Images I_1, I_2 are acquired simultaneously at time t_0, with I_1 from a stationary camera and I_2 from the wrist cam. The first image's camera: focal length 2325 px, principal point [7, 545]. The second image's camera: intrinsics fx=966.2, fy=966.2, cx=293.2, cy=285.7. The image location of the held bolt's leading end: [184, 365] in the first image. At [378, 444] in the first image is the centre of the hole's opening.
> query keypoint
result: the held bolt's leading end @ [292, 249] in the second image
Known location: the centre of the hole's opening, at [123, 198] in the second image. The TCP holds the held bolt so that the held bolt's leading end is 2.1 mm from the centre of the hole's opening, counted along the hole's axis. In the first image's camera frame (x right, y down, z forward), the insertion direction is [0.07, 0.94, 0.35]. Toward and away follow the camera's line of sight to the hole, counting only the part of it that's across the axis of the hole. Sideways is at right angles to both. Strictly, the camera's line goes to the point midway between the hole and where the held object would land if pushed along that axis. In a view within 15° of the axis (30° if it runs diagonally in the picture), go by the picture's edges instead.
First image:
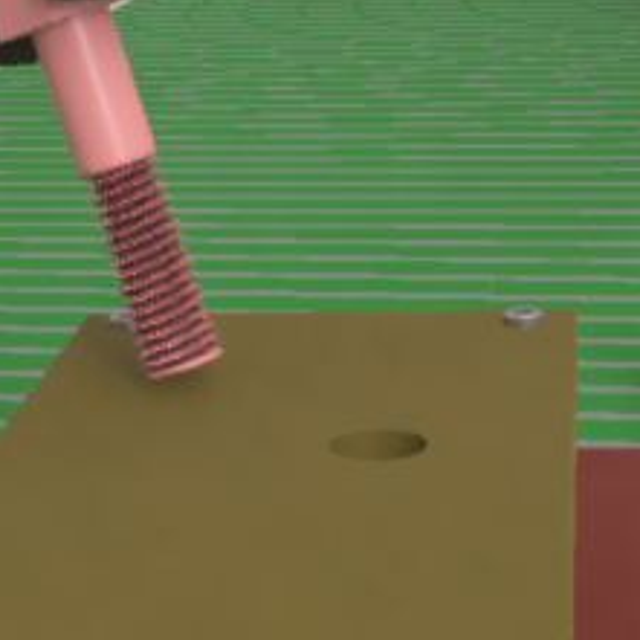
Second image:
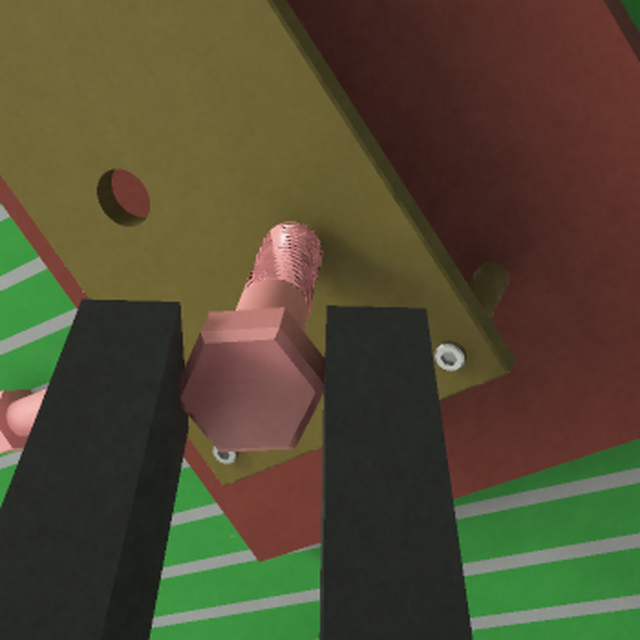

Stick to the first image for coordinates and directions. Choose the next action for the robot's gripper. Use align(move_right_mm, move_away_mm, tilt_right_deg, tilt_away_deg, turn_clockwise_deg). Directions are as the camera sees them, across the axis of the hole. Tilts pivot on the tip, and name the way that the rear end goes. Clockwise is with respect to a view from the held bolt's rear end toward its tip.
align(17.5, -20.1, 16, -8, 0)
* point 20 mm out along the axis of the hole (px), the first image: [374, 221]
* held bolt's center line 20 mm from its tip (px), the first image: [118, 167]
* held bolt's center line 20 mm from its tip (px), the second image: [273, 310]
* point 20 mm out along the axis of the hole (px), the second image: [35, 254]
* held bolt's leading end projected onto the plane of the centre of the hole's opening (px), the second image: [299, 243]
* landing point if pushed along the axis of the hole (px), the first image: [185, 386]
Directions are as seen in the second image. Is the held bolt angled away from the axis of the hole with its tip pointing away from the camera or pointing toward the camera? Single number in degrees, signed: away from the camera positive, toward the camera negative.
16
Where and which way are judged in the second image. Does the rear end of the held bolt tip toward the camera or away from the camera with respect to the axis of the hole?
toward
